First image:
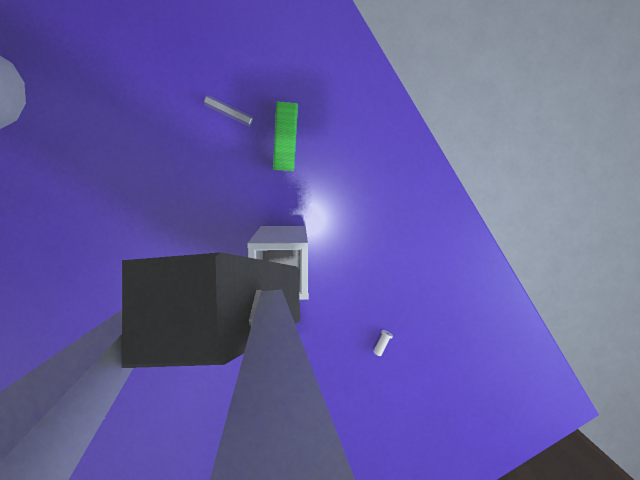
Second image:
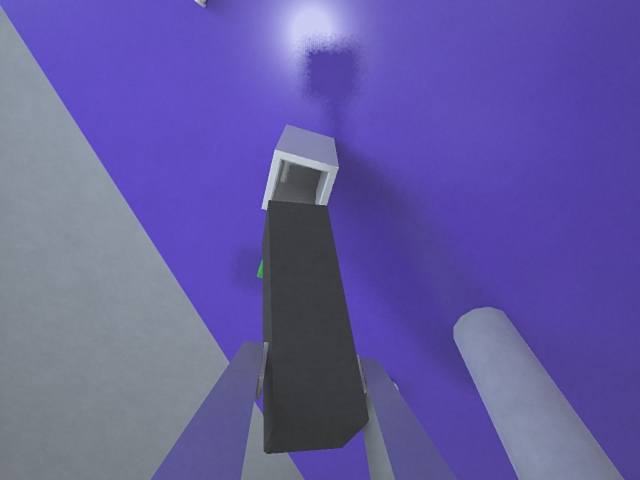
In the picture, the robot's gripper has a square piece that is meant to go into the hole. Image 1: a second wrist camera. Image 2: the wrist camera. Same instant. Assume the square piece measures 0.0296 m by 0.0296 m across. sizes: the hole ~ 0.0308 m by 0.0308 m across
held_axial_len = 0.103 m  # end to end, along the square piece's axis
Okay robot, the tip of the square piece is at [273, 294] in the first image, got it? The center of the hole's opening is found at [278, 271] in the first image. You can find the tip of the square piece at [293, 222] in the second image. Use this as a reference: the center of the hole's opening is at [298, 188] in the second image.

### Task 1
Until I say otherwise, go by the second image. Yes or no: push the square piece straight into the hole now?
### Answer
No. Swing the square piece's back end 10° left and 18° towards the camera, pivoting on its tip. Turn it 4° clockwise, as seen from its back end. Then push it straight in.
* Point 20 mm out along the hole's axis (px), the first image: [276, 280]
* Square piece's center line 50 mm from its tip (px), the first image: [240, 299]
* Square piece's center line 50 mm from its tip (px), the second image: [300, 303]
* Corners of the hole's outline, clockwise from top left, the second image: [281, 160], [328, 173], [315, 215], [270, 204]
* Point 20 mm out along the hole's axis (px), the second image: [297, 200]
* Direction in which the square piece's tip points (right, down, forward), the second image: [-0.12, -0.73, 0.67]
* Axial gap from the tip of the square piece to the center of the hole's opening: 50.4 mm
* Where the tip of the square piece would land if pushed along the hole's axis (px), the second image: [298, 189]
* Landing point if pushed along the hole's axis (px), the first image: [278, 271]
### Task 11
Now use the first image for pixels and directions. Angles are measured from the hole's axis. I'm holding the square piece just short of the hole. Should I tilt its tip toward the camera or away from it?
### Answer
Toward the camera.
